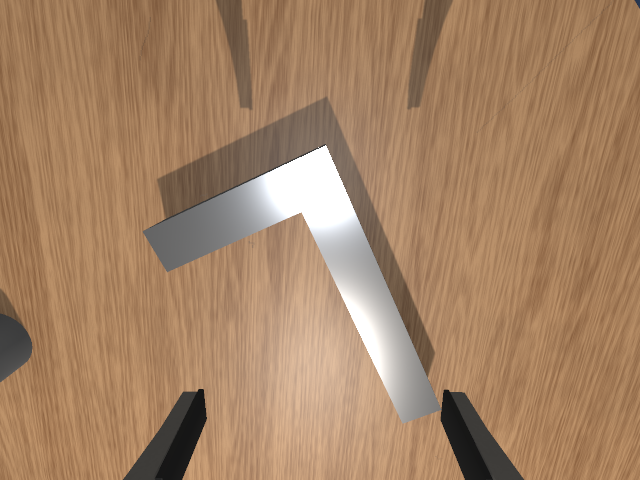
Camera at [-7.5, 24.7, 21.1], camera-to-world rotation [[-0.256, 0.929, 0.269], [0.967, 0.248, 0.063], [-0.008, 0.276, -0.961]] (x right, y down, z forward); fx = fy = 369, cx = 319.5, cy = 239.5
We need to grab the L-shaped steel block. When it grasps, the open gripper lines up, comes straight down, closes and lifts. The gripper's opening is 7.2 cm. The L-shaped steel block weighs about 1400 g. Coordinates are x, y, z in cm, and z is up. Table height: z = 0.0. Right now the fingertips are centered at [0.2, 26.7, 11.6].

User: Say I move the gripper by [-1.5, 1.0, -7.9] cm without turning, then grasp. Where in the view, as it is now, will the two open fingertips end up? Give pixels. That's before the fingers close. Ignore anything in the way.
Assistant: [278, 273] and [421, 273]

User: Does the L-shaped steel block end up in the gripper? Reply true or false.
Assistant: false

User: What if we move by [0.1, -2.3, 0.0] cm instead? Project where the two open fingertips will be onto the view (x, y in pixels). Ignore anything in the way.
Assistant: [130, 388] and [368, 389]

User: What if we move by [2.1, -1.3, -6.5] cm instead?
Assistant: [212, 339] and [360, 339]
